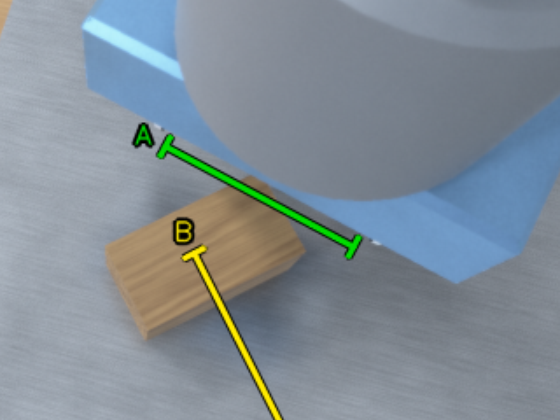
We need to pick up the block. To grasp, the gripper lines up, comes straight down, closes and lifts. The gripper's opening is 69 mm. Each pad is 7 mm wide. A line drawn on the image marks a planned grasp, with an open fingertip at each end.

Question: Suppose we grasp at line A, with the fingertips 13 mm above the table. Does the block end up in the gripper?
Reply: No
